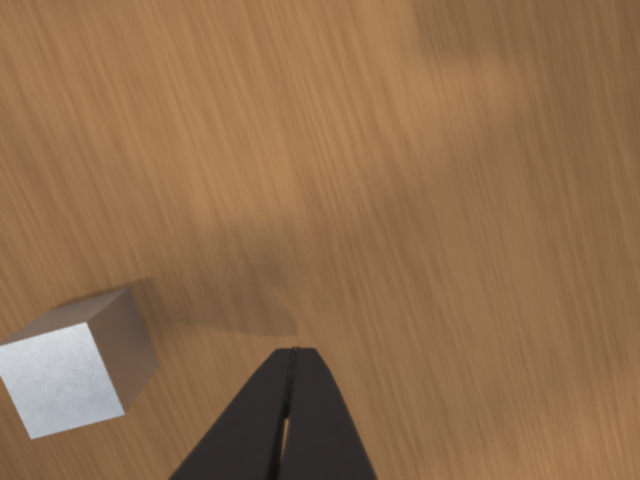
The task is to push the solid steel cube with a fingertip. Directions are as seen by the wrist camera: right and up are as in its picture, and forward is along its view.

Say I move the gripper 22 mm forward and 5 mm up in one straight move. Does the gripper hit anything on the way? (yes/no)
yes
